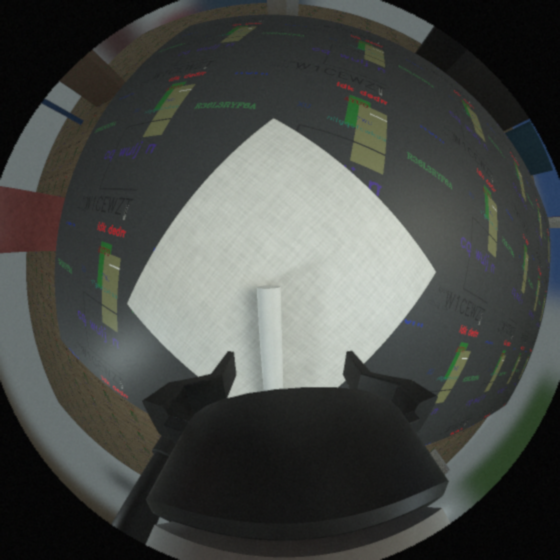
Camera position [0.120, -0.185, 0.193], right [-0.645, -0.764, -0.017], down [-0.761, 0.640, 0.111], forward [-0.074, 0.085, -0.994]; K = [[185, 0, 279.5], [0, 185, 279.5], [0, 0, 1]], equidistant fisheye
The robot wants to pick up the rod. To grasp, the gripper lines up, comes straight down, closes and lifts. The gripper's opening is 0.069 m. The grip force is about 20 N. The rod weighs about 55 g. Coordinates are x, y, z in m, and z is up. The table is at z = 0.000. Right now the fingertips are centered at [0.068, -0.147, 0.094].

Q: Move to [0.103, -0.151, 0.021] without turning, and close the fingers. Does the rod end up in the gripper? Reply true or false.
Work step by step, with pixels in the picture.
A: Open fingertips: [232, 295] and [303, 295]
Their height above the table: 0.021 m
Way in: clear.
The fingers overlap it by 0.003 m from their tips.
They meet a corner or a slope.
That's too steep for friction to hold.
Answer: false
